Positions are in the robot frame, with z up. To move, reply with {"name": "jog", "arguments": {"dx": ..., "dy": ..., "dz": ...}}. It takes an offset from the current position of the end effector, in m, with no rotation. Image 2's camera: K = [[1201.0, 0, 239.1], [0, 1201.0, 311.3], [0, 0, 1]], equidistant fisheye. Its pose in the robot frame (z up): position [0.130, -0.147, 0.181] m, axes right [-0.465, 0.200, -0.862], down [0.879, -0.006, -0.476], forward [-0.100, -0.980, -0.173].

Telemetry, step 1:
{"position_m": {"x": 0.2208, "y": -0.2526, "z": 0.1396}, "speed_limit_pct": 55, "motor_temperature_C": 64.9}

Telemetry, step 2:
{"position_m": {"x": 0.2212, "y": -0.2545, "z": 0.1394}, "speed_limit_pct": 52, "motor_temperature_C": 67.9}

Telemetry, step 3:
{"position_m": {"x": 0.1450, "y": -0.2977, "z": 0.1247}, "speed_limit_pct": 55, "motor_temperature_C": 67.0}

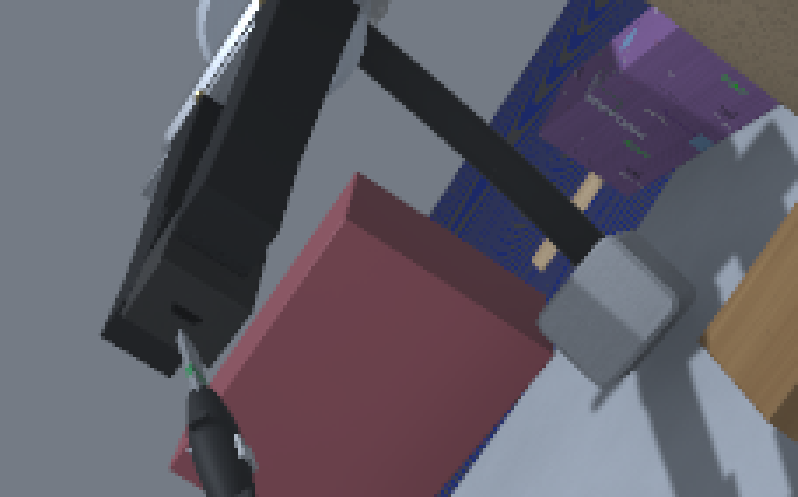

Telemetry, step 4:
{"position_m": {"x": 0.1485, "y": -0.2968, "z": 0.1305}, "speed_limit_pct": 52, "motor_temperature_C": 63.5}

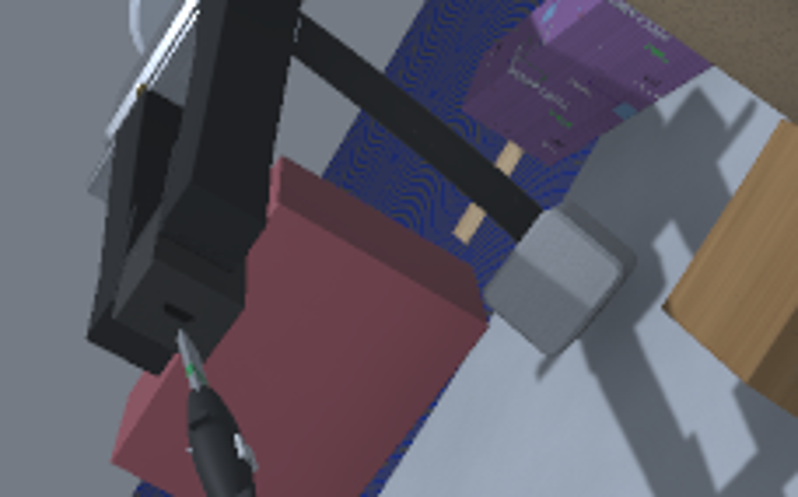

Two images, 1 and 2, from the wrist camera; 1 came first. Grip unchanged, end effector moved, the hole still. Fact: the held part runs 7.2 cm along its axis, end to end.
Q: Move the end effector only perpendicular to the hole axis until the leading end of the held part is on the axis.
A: {"name": "jog", "arguments": {"dx": 0.0034, "dy": -0.0023, "dz": -0.0002}}
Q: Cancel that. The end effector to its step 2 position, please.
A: {"name": "jog", "arguments": {"dx": 0.0727, "dy": 0.0423, "dz": 0.0089}}
